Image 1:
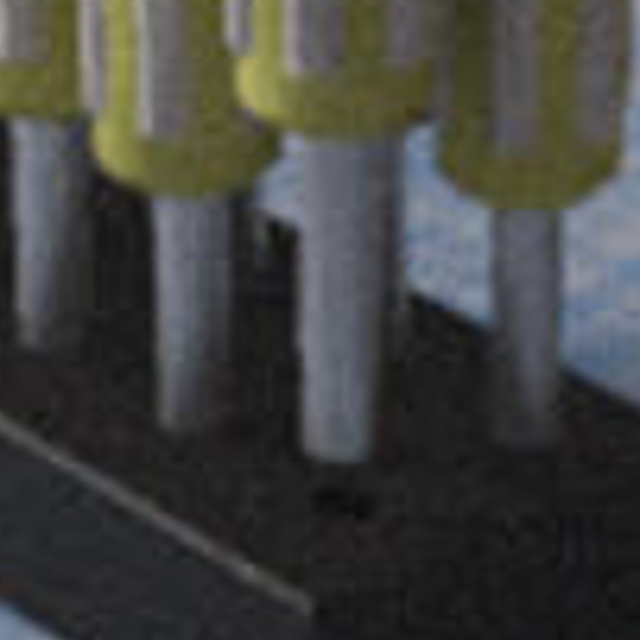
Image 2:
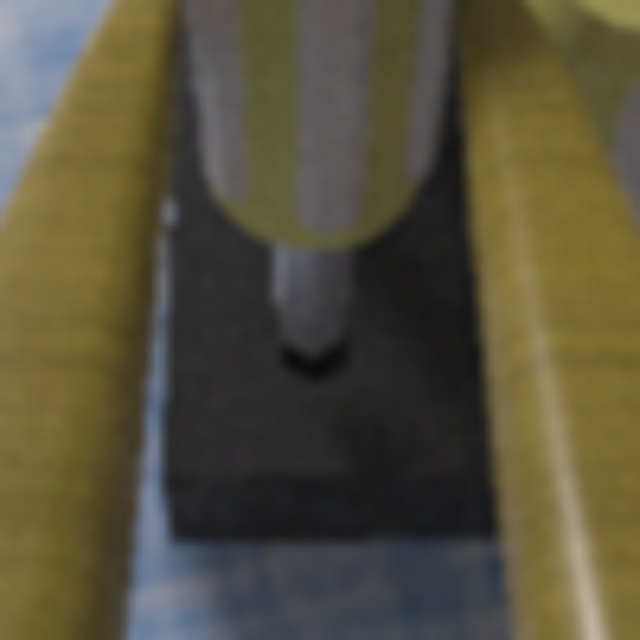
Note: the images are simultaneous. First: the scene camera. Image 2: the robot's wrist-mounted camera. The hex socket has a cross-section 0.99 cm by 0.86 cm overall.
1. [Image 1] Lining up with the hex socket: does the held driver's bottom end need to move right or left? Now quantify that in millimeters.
0.7 mm right

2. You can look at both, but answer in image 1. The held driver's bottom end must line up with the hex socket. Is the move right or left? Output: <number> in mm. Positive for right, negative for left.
0.7

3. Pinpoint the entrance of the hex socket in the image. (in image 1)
[346, 502]

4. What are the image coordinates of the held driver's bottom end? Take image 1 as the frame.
[340, 449]

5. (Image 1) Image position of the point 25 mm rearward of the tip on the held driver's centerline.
[339, 265]

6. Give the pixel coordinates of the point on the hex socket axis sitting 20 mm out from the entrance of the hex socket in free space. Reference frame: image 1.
[345, 357]

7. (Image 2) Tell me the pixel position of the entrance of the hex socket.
[316, 348]

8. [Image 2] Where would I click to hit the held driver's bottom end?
[311, 323]

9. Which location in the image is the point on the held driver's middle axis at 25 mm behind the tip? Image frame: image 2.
[313, 241]

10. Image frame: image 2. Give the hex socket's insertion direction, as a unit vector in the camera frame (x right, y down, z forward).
[-0.01, 0.55, 0.84]

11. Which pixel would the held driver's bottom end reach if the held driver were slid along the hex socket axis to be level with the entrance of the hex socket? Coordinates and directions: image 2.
[311, 345]

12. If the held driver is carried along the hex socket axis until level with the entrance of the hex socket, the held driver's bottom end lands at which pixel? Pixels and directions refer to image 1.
[340, 502]

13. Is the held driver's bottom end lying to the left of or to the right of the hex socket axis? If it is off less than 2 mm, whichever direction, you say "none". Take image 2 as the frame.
none
